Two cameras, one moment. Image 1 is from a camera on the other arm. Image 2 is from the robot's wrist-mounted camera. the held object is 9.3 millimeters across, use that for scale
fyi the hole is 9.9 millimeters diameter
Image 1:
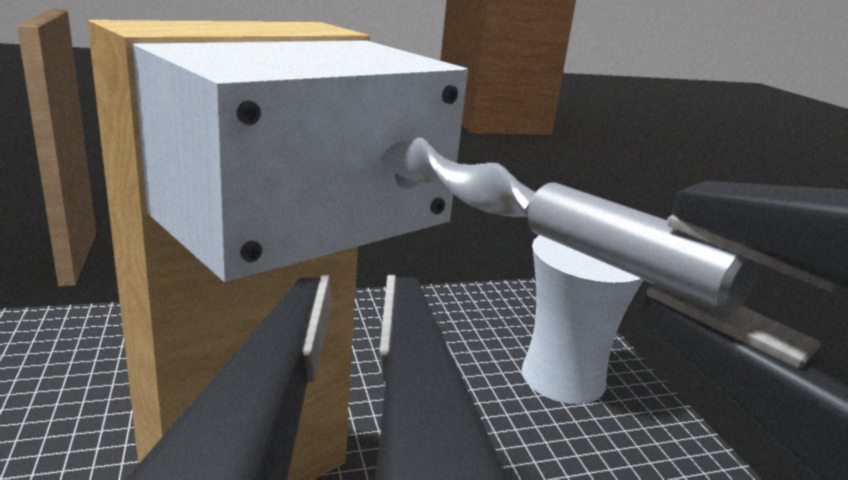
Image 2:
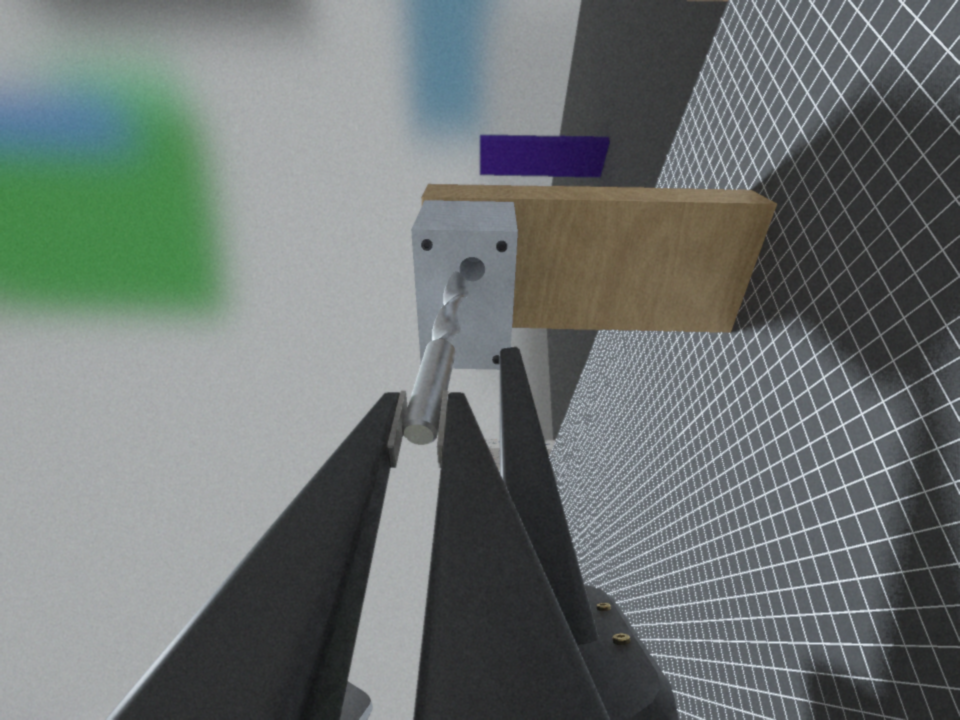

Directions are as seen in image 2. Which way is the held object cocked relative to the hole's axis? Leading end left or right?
Right
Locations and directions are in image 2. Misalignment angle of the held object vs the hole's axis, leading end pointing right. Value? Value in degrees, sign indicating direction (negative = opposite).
3
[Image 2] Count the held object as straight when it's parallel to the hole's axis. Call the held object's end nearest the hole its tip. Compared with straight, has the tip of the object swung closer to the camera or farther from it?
closer
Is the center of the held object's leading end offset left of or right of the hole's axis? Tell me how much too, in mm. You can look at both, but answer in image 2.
4 mm left
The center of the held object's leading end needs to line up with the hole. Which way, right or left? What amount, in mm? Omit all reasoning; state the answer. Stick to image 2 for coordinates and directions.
4 mm right
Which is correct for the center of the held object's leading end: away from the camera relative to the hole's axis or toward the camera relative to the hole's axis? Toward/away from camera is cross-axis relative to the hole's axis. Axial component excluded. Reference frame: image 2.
Away
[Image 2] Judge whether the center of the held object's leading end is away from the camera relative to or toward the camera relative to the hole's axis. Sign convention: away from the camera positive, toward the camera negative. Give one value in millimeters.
6
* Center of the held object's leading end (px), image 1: (397, 151)
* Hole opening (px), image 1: (411, 169)
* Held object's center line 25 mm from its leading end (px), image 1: (471, 180)
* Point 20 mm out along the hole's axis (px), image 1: (472, 197)
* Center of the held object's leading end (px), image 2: (459, 281)
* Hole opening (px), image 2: (472, 269)
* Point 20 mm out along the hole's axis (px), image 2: (470, 292)
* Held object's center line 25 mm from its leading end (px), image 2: (450, 317)
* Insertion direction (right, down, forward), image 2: [0.02, -0.55, 0.83]
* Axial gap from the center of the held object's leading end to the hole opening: 0 mm
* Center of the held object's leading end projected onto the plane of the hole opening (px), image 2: (459, 281)
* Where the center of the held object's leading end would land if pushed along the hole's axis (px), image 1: (396, 151)
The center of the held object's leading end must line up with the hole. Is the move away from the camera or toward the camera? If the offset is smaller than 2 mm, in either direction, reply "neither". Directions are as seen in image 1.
Away
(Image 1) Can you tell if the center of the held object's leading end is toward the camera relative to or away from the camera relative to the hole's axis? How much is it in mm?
7 mm toward
